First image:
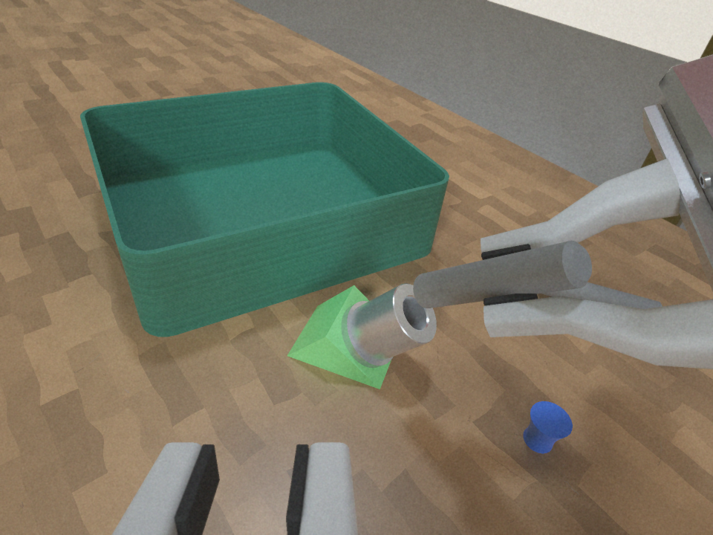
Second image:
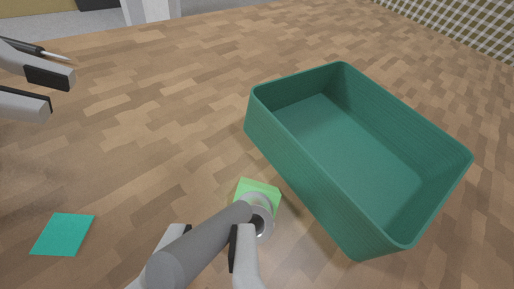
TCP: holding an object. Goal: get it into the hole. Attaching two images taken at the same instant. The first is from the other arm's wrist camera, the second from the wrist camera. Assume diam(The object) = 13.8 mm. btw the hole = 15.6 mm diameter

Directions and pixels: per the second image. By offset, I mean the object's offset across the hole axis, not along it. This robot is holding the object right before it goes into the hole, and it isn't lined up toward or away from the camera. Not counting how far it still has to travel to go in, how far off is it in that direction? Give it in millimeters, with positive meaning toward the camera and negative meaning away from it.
+15.4 mm
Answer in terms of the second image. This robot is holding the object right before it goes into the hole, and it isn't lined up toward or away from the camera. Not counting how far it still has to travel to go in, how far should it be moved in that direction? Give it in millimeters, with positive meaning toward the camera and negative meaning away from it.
-15.4 mm
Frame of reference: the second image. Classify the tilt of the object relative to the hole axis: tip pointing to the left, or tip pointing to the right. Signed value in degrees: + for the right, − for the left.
17.3
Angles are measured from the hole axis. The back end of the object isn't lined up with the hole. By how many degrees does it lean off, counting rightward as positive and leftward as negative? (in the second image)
-17.3°
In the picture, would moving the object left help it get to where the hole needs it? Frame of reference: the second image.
No
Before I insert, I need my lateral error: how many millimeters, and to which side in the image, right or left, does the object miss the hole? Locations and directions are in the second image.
7.8 mm, left
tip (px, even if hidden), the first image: (423, 291)
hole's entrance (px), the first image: (416, 312)
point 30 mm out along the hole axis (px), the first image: (471, 287)
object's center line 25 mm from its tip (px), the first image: (472, 282)
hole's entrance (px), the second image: (253, 225)
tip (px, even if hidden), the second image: (242, 210)
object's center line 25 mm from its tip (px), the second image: (223, 226)
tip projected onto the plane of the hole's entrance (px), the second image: (243, 201)
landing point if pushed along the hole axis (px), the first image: (389, 307)
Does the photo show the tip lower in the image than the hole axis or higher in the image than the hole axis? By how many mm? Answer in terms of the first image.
6.7 mm higher
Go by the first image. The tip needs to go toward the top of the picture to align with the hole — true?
no
